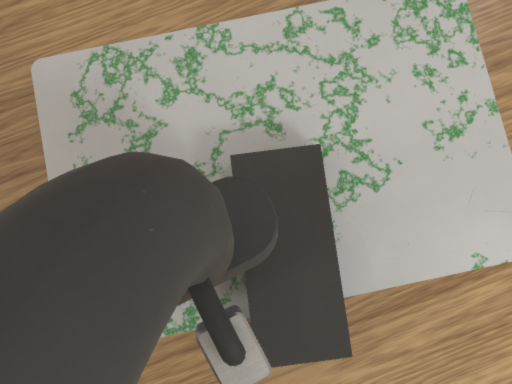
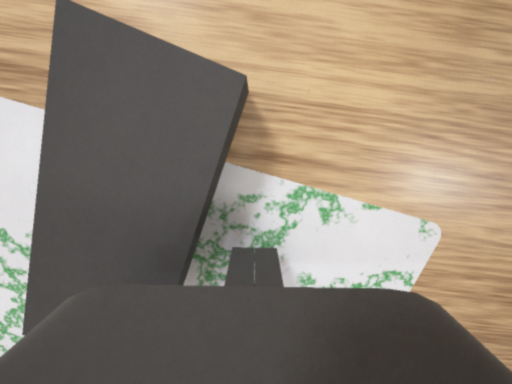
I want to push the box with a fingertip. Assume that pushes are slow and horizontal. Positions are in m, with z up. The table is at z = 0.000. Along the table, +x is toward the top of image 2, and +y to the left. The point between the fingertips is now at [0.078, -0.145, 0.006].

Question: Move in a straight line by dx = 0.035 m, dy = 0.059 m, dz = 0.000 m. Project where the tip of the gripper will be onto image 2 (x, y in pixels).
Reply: [141, 201]

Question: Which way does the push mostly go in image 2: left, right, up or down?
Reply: left

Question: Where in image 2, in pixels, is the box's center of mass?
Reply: [131, 218]

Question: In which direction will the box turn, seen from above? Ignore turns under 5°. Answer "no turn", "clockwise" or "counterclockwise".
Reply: counterclockwise

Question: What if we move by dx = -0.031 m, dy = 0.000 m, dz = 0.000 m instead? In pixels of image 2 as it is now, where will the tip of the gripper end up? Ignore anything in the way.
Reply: [254, 305]

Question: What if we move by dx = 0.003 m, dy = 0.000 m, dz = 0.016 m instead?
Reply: [254, 275]
